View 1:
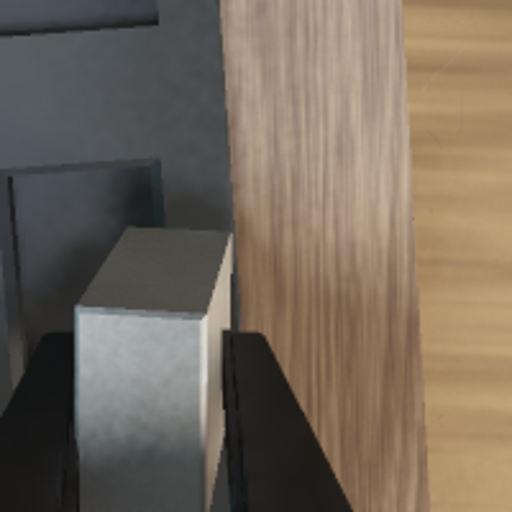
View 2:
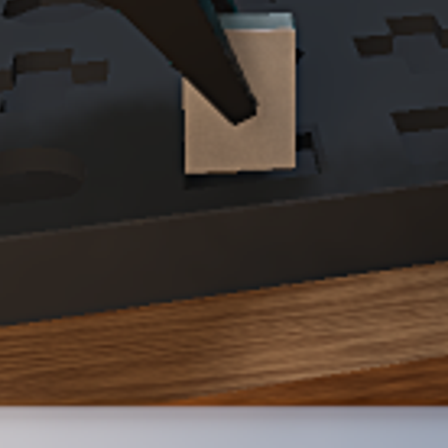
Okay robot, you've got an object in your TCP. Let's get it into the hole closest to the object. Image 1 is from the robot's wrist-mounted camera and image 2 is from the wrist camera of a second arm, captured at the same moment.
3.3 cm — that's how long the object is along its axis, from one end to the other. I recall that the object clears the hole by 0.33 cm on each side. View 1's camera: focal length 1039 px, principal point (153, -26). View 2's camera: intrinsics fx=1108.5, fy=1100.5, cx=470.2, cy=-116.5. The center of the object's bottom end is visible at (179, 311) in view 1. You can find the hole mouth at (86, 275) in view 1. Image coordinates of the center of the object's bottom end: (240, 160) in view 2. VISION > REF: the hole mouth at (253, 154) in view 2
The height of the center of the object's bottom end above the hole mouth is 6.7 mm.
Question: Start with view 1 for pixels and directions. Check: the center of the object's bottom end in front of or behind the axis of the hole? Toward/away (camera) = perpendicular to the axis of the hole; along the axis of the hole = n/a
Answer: Behind
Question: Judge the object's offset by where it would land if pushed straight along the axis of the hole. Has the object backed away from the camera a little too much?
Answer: Yes
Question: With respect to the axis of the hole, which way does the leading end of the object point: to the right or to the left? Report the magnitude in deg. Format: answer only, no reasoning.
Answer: 9° right
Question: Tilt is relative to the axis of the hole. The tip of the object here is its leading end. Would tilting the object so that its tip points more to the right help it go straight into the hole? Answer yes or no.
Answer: no
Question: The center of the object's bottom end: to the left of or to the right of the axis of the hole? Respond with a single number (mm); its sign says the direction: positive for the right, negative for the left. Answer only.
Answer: 13.6
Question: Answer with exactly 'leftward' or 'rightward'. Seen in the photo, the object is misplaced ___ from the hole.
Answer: rightward
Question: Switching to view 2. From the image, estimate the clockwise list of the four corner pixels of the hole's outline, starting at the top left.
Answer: (188, 140), (311, 126), (322, 169), (190, 185)
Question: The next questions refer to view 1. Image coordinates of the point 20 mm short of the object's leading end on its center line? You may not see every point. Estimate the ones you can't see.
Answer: (157, 370)
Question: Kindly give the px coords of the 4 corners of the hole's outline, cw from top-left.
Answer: (5, 179), (150, 168), (165, 369), (22, 380)
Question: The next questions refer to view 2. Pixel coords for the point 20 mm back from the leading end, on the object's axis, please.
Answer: (240, 75)
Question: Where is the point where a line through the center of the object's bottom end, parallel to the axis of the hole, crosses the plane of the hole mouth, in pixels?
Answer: (241, 185)
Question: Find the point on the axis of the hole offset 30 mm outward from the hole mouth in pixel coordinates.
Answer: (249, 41)
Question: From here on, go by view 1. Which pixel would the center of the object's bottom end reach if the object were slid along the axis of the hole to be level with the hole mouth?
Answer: (177, 293)
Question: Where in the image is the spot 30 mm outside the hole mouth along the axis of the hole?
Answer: (70, 367)
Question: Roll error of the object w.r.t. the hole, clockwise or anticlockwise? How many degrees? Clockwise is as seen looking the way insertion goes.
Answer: 4° clockwise
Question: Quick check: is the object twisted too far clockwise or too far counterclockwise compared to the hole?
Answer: clockwise
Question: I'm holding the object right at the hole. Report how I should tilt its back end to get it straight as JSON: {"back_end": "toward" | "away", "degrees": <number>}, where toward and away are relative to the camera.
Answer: {"back_end": "away", "degrees": 2}
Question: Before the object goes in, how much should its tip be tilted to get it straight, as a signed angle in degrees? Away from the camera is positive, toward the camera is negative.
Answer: -2°
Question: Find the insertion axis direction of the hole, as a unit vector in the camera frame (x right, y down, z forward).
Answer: [0.00, -0.08, 1.00]
